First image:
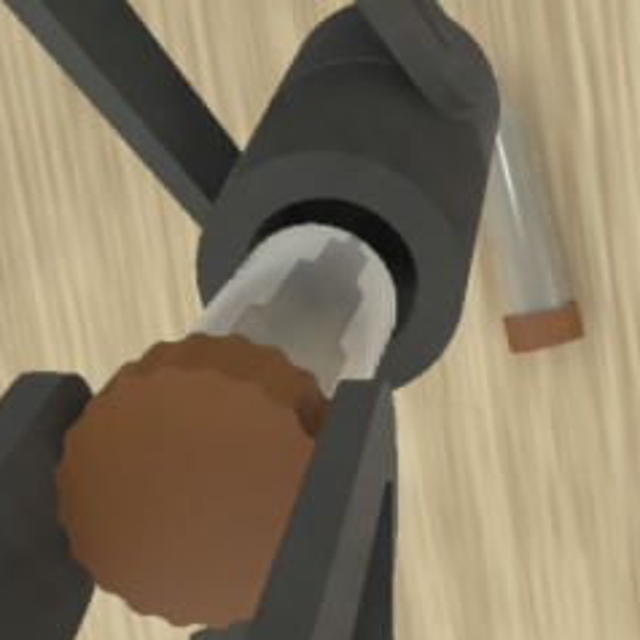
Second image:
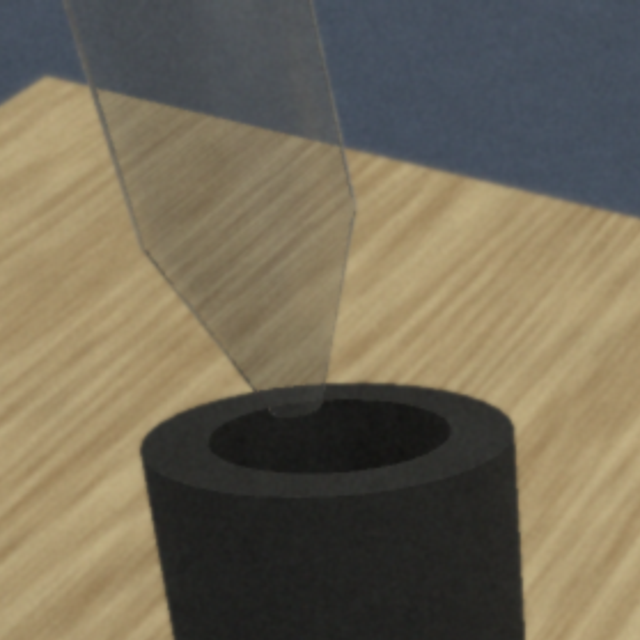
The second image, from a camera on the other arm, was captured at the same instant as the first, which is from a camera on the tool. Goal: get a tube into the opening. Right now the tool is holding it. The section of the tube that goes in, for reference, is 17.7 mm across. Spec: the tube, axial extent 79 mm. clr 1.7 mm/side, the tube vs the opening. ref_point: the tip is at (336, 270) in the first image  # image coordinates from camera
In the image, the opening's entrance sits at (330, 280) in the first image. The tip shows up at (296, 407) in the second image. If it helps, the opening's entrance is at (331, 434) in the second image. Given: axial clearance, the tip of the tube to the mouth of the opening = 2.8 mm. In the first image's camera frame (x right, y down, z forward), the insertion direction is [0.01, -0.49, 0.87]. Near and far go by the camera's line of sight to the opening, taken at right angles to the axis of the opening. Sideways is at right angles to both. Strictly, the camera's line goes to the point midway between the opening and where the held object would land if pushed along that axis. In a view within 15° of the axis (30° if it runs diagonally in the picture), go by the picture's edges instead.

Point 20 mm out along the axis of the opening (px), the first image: (305, 351)
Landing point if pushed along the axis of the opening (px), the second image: (300, 438)

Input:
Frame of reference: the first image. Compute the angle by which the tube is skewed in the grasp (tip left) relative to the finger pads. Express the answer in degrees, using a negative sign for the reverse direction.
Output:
0.0
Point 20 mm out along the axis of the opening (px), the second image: (303, 195)
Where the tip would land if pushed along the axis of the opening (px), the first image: (340, 261)

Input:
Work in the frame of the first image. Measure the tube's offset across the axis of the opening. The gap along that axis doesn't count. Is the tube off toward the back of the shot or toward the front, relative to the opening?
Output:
Toward the front
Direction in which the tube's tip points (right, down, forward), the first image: [0.00, -0.34, 0.94]
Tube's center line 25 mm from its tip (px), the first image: (303, 325)
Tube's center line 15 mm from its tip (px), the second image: (251, 234)

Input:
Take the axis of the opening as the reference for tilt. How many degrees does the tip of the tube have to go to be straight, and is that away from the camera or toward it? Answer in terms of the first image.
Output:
9.0°, toward the camera

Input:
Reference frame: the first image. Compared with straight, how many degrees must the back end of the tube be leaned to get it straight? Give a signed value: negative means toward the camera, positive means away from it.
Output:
+9.0°

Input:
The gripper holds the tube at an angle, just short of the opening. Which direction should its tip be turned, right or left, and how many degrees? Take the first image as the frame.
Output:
Left, 3.2 degrees

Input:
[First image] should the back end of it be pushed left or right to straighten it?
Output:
right
